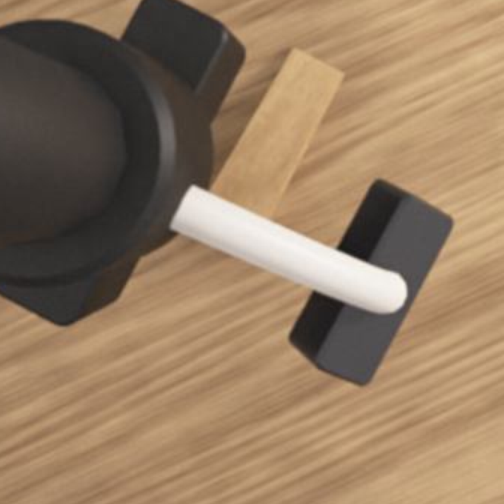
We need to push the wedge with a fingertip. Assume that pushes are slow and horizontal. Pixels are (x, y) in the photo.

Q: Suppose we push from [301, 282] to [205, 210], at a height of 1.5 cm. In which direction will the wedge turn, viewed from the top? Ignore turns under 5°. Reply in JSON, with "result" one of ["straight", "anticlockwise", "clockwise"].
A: {"result": "clockwise"}
